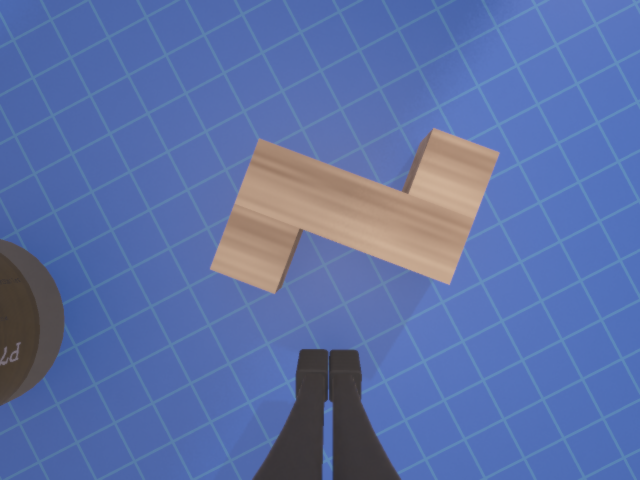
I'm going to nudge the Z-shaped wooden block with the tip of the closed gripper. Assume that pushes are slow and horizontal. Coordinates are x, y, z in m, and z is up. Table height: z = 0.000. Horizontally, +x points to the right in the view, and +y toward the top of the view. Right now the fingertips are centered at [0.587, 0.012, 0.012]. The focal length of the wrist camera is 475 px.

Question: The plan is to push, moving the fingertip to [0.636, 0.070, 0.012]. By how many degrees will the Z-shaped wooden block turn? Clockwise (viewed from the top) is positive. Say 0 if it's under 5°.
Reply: -37
